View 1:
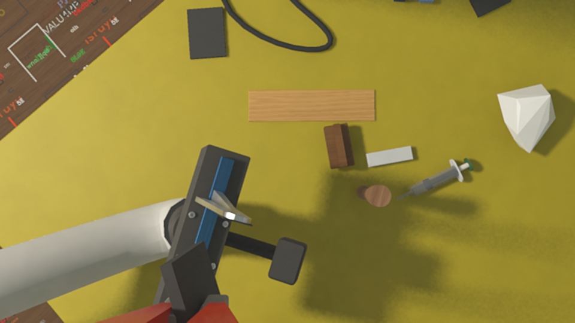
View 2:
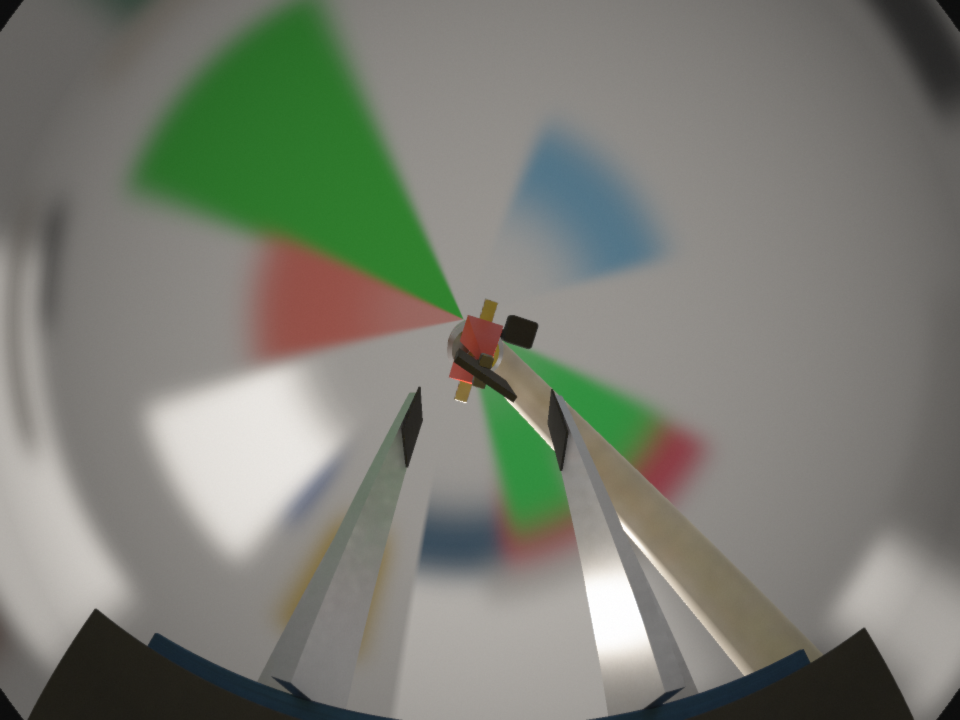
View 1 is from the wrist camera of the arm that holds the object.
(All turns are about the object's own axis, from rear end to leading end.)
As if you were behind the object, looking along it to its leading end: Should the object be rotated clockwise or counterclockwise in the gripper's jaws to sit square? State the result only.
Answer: clockwise
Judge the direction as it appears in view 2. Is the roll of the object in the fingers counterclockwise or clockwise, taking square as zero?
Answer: clockwise
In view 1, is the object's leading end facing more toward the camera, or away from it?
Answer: away
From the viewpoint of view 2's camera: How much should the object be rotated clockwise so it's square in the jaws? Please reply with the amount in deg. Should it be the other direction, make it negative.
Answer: -18
